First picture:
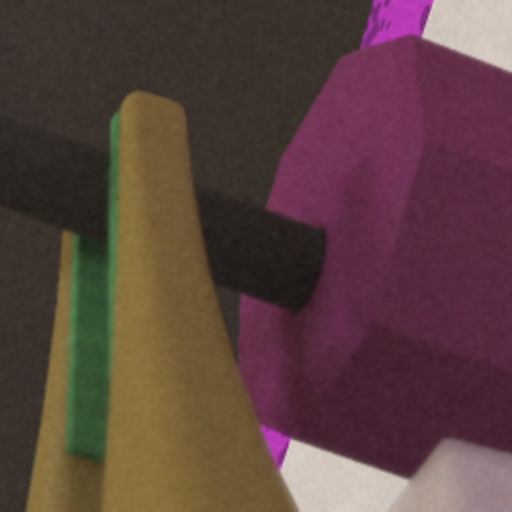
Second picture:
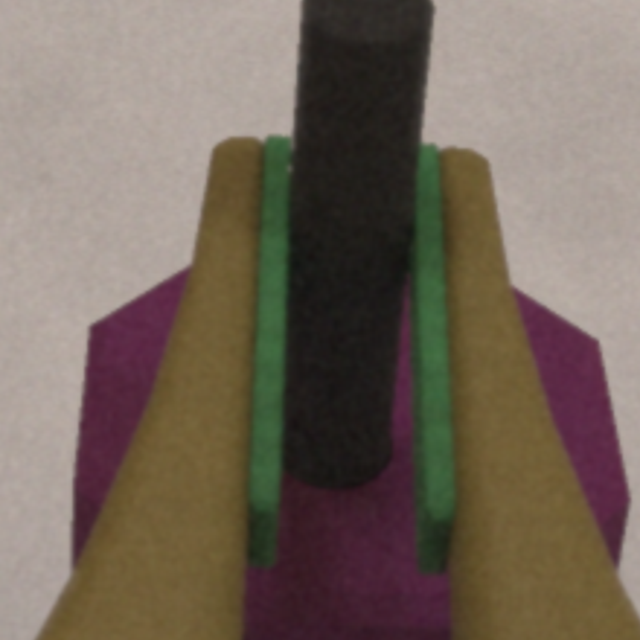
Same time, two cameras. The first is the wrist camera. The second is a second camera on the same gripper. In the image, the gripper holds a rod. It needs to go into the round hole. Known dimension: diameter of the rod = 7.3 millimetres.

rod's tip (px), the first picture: (305, 269)
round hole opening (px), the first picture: (307, 269)
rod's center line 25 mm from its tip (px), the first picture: (28, 169)
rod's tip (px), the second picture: (331, 442)
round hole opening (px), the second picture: (332, 444)
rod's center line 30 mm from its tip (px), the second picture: (365, 40)
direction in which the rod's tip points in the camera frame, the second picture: [-0.07, 0.88, 0.46]
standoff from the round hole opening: 0 mm
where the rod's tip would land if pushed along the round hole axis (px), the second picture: (331, 444)
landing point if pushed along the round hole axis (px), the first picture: (306, 270)
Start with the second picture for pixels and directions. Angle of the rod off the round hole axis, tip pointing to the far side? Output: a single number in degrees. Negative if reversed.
0
